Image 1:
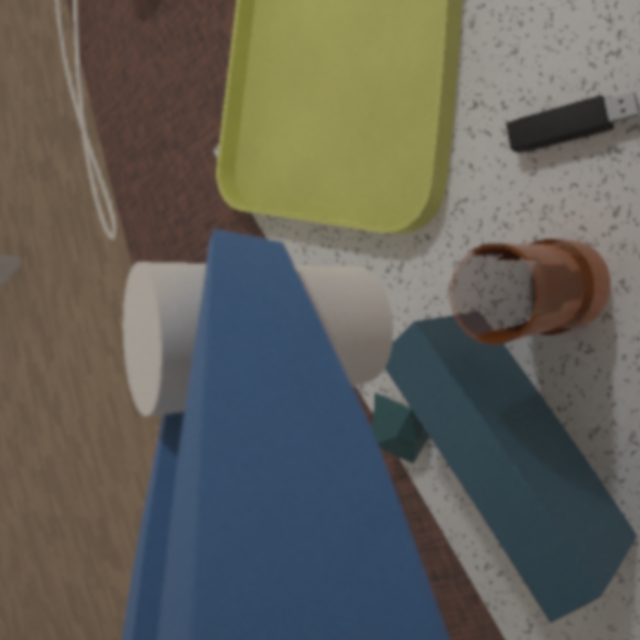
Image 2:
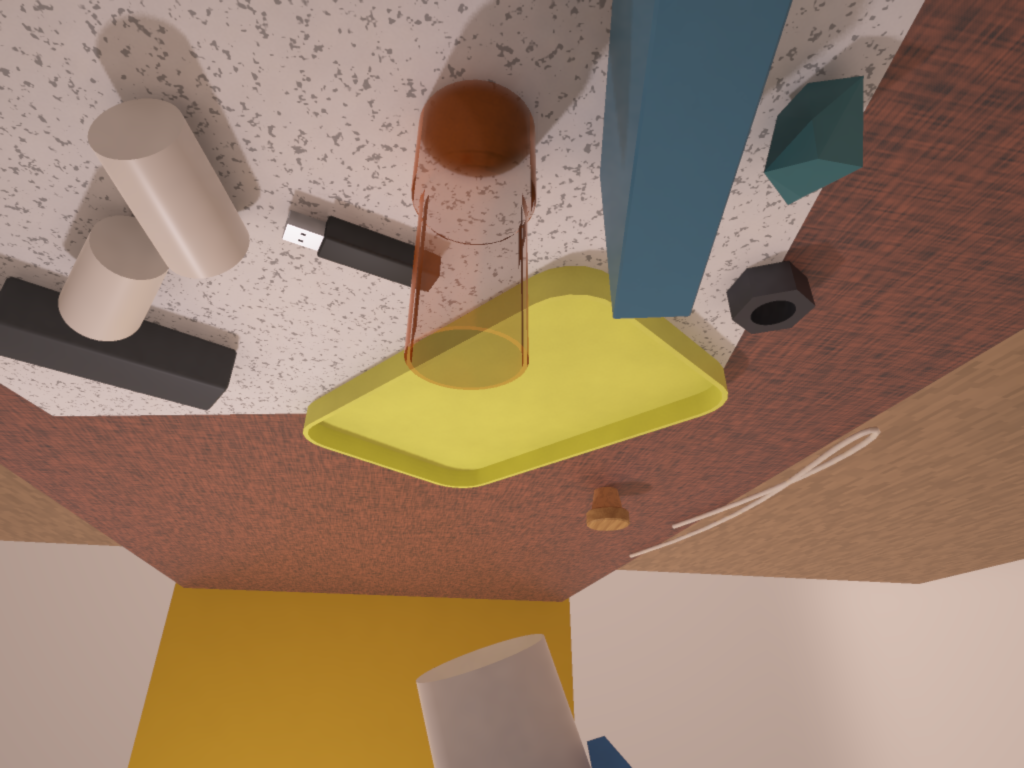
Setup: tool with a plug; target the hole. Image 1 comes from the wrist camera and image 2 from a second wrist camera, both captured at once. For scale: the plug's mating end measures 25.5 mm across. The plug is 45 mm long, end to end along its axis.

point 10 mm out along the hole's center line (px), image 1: [479, 295]

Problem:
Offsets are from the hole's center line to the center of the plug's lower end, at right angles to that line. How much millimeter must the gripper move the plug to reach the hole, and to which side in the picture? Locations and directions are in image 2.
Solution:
4.9 mm to the left

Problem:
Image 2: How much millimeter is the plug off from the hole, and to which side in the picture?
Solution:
4.9 mm to the right
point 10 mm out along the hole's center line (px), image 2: [465, 400]

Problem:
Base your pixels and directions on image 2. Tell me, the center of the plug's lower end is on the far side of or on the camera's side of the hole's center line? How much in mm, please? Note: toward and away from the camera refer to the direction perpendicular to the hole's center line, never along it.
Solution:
camera's side, 1.5 mm
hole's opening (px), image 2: [466, 360]
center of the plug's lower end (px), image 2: [481, 657]
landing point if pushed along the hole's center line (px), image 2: [488, 358]
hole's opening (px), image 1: [493, 293]
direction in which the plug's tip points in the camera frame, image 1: [0.93, 0.01, 0.36]
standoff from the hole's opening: 61.8 mm
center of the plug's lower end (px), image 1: [358, 325]
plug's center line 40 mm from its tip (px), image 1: [167, 337]
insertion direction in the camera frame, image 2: [0.00, -0.88, 0.48]

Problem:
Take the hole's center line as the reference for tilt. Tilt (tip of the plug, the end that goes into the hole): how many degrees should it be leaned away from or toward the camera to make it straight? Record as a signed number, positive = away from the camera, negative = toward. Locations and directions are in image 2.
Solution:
11°

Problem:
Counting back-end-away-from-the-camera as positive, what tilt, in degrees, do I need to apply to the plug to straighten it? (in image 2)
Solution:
-11 degrees
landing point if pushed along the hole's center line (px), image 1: [483, 307]
